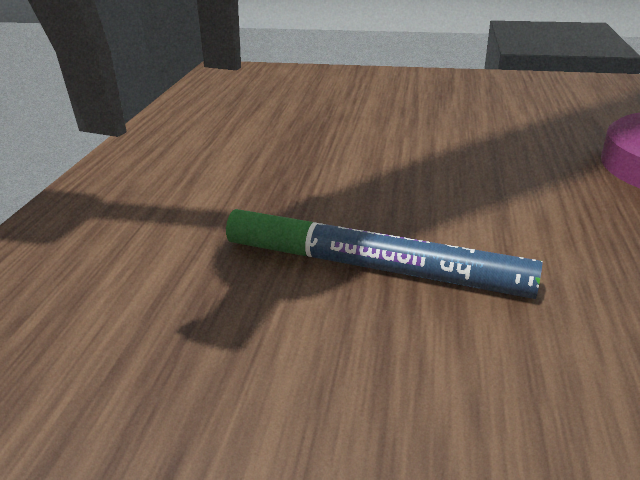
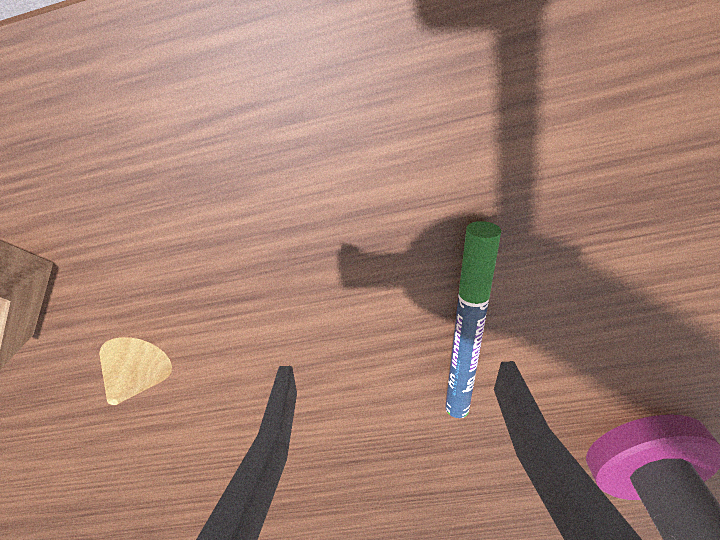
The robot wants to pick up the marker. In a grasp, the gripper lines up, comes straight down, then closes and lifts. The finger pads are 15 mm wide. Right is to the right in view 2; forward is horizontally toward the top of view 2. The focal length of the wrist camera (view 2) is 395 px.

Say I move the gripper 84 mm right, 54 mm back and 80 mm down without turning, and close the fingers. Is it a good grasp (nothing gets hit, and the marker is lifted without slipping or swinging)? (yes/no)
no

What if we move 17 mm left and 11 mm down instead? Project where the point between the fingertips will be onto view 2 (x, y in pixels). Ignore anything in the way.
(344, 354)

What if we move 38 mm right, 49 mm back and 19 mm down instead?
(472, 415)

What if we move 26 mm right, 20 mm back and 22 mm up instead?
(481, 476)

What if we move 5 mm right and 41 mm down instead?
(400, 299)

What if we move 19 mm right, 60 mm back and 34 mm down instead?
(422, 403)

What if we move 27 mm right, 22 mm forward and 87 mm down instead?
(439, 202)

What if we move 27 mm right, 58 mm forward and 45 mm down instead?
(472, 161)
